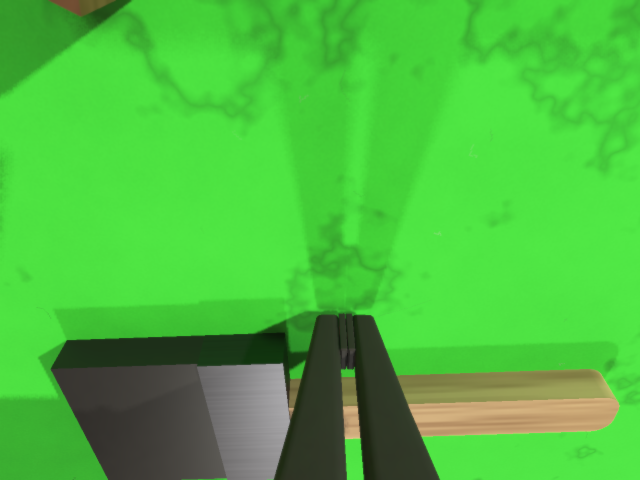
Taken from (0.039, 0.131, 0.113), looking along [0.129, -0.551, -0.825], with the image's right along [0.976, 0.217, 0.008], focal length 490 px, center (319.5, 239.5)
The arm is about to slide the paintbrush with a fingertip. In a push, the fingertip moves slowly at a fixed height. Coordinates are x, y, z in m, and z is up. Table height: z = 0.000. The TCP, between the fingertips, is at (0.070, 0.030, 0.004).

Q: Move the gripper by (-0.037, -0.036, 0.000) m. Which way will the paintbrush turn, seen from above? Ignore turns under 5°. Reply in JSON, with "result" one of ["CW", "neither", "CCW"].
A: {"result": "CCW"}
